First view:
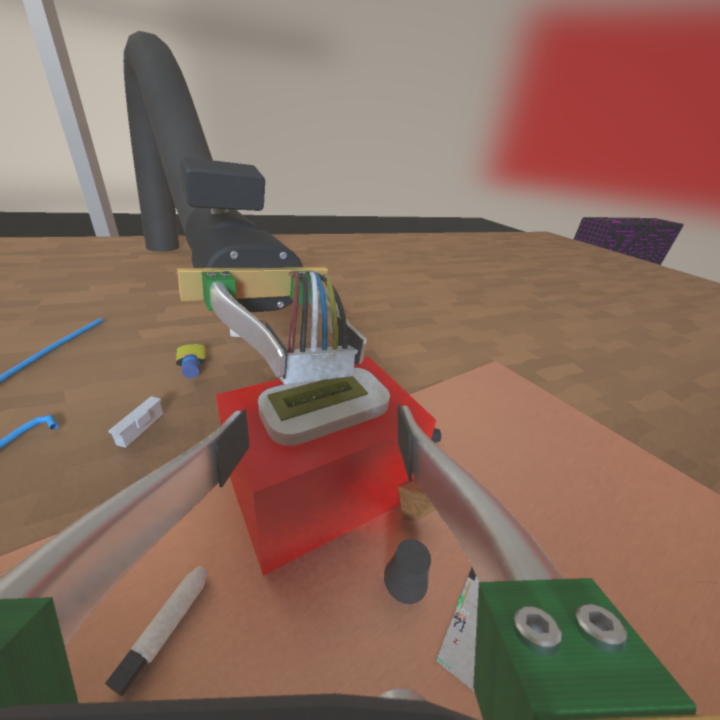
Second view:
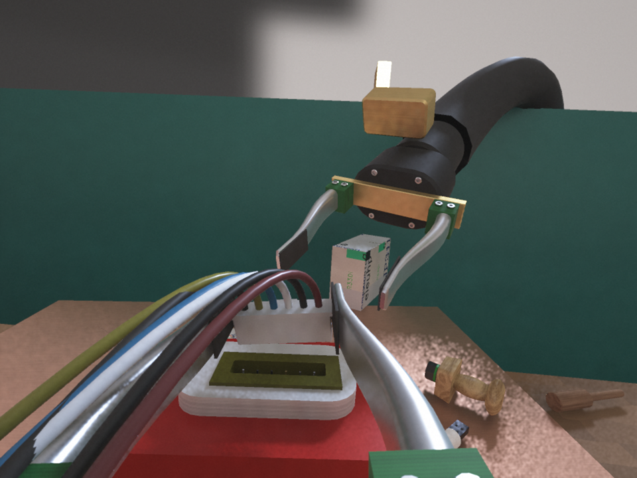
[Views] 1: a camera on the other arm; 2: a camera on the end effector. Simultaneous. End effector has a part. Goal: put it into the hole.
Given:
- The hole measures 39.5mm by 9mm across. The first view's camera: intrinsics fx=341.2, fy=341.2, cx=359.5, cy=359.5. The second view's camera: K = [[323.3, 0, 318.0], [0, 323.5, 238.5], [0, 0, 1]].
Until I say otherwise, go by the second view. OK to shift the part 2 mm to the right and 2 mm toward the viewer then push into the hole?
No. That move goes the wrong way. Swing the part's back end 8 degrees to the right and 12 degrees away from the viewer, pivoting on its lower end. Twist it 3 degrees anticlockwise, as seen from its back end. Shift the part 2 mm to the left and 2 mm toward the viewer. Then guide it straight in.
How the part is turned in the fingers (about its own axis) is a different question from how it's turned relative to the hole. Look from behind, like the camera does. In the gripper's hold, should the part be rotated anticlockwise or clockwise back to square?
It should be rotated anticlockwise by 3 degrees.
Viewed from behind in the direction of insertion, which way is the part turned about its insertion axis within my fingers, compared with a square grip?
Clockwise
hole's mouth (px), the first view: [319, 393]
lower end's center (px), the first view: [317, 377]
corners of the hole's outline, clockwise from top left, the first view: [282, 398], [345, 380], [353, 389], [288, 408]
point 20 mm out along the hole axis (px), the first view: [320, 363]
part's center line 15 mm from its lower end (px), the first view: [319, 350]
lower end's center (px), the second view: [285, 336]
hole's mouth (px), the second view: [279, 367]
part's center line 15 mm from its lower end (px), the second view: [281, 307]
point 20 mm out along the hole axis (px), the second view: [280, 324]
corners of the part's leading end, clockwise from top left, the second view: [242, 331], [332, 328], [332, 342], [237, 345]
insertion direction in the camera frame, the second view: [-0.05, 0.98, 0.21]
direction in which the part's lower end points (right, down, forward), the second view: [0.07, 0.91, 0.42]
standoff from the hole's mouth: 13 mm
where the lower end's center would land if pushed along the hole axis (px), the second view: [284, 364]
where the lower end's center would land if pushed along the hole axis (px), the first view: [317, 396]
